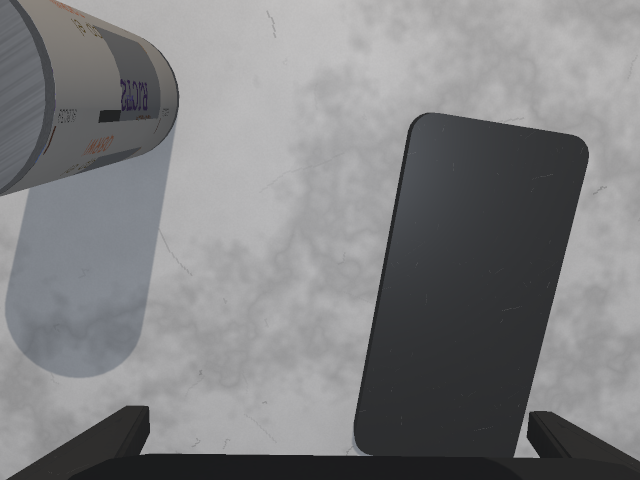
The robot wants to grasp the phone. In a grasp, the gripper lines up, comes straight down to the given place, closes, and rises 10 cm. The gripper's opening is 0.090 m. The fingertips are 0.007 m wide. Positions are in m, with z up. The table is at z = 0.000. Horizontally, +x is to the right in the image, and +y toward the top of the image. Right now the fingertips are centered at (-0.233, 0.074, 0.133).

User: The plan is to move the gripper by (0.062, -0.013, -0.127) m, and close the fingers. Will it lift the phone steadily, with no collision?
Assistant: Yes

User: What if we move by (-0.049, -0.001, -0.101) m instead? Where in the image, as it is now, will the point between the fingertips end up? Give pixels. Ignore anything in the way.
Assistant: (204, 296)

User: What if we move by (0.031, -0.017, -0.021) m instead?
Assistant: (448, 436)
